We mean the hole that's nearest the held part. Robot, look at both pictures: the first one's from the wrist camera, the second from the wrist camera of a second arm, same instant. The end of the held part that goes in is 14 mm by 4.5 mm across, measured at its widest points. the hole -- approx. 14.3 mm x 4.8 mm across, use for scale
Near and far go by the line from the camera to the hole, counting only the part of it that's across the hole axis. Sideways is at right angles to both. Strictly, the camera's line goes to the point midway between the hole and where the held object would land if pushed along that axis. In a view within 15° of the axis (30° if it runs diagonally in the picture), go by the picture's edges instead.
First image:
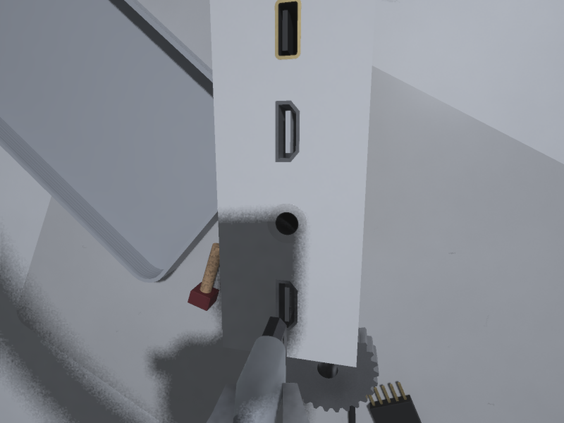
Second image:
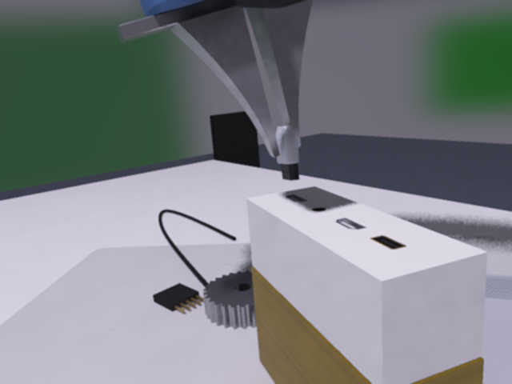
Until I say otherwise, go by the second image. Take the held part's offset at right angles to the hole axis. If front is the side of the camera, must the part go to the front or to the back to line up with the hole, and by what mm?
To the front, 4.6 mm.
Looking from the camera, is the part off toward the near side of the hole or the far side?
Far side
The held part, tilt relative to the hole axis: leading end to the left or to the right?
right
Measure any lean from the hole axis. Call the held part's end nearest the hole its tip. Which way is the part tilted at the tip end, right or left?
Right
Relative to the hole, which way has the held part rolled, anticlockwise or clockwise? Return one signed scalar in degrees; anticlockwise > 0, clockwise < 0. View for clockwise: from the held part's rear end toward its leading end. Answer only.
0.0
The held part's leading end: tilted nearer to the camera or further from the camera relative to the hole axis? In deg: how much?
nearer, 5.2 degrees
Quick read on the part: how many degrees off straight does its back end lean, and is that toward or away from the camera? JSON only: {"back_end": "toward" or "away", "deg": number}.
{"back_end": "away", "deg": 5.2}
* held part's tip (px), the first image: (279, 338)
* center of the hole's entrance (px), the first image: (286, 305)
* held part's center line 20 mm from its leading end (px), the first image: (258, 398)
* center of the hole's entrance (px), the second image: (295, 198)
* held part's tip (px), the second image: (290, 179)
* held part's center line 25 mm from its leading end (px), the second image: (284, 132)
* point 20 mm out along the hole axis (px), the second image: (292, 161)
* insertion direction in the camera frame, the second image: [0.08, 0.97, 0.24]
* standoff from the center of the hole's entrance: 9.5 mm
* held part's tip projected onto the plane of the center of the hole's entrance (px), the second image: (291, 196)
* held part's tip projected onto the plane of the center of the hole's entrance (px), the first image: (286, 321)
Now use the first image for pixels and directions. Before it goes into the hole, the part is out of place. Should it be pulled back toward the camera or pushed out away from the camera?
Pulled back
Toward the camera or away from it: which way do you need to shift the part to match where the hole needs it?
Toward
